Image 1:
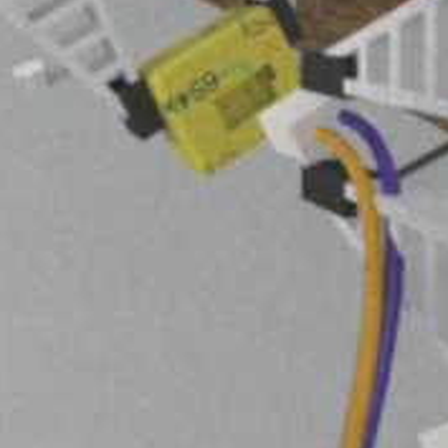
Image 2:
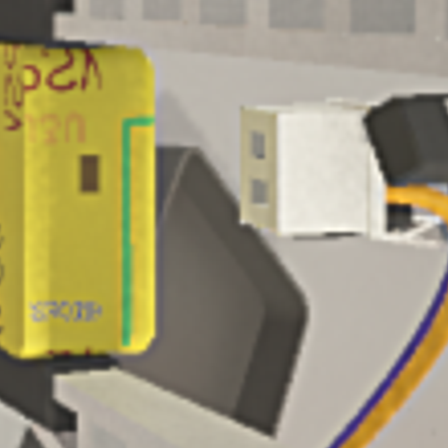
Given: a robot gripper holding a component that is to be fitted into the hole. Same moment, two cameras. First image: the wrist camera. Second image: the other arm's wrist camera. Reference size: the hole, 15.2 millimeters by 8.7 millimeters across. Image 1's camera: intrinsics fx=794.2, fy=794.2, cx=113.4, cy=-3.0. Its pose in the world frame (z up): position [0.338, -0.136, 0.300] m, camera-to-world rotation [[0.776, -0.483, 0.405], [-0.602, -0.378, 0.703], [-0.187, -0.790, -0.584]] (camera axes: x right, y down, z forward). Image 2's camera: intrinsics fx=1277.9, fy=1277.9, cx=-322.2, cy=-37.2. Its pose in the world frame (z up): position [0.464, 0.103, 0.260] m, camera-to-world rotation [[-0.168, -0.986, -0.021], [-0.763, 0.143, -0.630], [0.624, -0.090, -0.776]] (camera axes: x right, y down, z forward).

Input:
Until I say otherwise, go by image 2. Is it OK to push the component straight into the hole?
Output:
Yes. It's lined up and straight, so push it straight in.
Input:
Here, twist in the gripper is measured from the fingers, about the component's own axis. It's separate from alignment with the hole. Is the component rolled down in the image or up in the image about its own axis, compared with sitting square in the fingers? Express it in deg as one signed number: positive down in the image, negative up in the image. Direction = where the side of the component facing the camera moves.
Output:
29
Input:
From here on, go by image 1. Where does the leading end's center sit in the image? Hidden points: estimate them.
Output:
[293, 114]
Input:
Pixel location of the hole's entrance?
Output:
[246, 100]
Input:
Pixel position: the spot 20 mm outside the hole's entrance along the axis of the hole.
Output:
[288, 112]
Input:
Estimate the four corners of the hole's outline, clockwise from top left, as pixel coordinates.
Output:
[211, 101], [263, 67], [279, 99], [228, 133]
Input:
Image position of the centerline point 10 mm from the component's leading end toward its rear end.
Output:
[319, 121]
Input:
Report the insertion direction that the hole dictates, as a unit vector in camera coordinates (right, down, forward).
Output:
[-0.28, 0.00, 0.96]
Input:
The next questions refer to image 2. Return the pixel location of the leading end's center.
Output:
[257, 168]
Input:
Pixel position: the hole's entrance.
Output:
[89, 172]
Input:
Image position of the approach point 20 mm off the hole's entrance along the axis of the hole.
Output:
[239, 168]
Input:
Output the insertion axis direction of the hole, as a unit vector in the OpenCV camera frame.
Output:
[-0.99, 0.00, -0.14]
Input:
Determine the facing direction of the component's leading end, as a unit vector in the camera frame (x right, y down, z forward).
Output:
[-0.99, 0.00, -0.15]
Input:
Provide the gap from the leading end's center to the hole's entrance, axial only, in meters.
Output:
0.023 m
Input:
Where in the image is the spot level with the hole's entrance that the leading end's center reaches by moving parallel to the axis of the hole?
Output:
[89, 173]
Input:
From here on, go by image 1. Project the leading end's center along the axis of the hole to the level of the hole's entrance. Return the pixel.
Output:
[246, 100]
